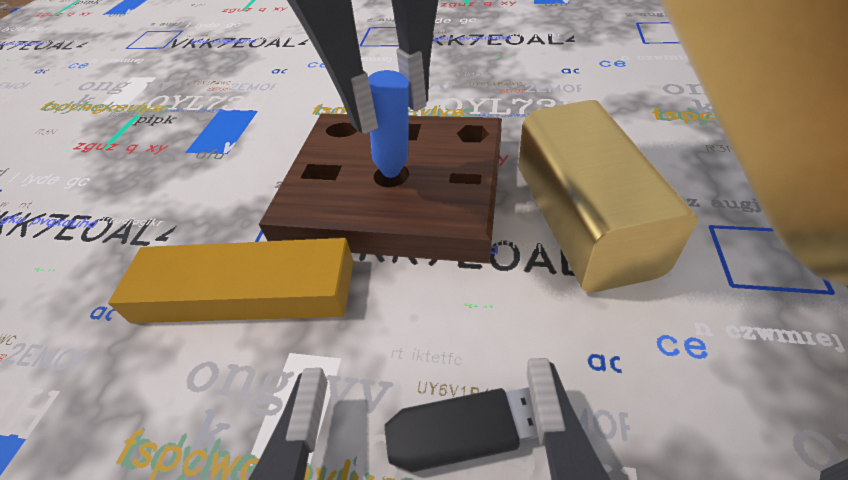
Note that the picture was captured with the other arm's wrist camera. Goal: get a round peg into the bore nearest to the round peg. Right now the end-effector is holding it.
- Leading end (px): (390, 171)
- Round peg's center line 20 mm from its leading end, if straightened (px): (383, 133)
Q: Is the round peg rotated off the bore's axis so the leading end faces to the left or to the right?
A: Left
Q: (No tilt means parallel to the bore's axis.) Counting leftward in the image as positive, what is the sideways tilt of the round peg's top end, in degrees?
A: -6°
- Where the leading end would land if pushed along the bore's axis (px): (391, 175)
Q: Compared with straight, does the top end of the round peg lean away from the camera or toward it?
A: toward
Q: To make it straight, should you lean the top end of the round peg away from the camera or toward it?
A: away
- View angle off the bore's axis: 50°
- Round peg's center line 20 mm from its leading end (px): (389, 135)
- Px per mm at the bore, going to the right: 2.3
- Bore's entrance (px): (391, 175)
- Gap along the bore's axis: 2.2 mm
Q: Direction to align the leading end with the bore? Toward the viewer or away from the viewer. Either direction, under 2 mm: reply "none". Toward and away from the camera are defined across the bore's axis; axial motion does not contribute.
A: none
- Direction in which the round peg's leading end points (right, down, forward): [-0.04, 0.61, 0.80]
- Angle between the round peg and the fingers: 8°
